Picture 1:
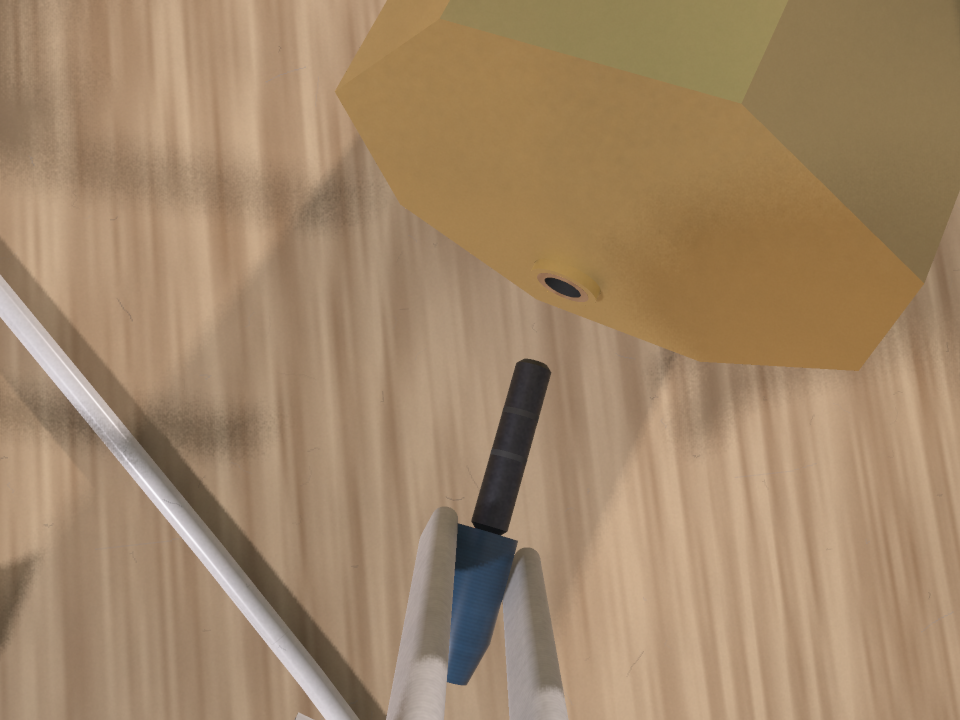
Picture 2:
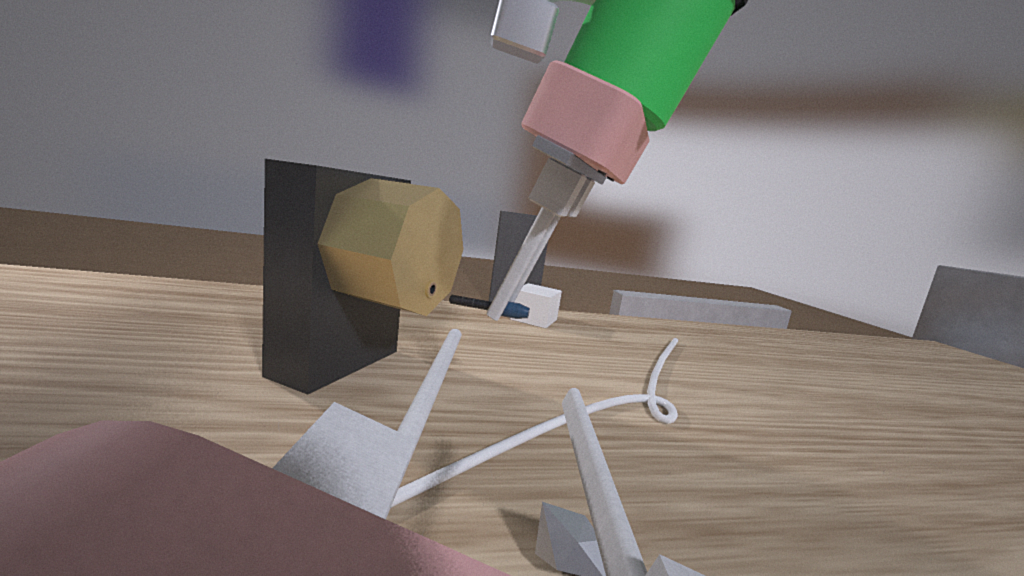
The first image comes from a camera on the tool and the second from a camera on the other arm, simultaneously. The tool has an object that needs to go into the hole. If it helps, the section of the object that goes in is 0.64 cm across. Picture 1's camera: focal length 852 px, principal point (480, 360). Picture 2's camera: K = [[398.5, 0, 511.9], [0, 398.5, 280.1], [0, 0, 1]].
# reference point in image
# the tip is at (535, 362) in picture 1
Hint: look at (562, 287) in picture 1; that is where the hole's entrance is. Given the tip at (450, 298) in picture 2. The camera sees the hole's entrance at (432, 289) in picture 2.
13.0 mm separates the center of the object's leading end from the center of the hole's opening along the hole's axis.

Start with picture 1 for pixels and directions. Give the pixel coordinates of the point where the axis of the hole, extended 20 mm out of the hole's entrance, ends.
(513, 390)

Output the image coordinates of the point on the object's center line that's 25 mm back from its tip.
(495, 502)

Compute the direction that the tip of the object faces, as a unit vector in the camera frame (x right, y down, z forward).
[0.28, -0.94, 0.20]

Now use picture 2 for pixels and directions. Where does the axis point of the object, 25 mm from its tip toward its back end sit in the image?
(485, 305)

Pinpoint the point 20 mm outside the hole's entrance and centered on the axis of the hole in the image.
(458, 295)

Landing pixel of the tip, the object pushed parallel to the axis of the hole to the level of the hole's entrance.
(433, 294)

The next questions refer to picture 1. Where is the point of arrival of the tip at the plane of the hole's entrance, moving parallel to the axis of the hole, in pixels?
(566, 298)

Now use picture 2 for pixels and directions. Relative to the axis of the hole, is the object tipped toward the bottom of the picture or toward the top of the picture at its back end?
Up

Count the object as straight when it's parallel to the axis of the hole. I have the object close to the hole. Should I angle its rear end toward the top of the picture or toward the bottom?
Bottom

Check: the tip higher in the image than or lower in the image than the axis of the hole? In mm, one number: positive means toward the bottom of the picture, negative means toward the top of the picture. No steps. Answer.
4

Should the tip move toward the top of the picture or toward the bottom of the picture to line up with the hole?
Up

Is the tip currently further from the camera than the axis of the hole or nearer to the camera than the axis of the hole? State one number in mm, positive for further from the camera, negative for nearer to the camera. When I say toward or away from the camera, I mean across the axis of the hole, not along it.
3

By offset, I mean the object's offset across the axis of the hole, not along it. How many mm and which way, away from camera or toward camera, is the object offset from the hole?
3 mm away from the camera.

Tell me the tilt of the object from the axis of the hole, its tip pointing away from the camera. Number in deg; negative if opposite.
-9

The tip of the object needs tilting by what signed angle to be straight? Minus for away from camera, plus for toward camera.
-9°

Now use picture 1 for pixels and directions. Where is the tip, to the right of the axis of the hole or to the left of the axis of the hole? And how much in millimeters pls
Right, 1 mm

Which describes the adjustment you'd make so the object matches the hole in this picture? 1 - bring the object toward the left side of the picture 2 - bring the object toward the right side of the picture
1
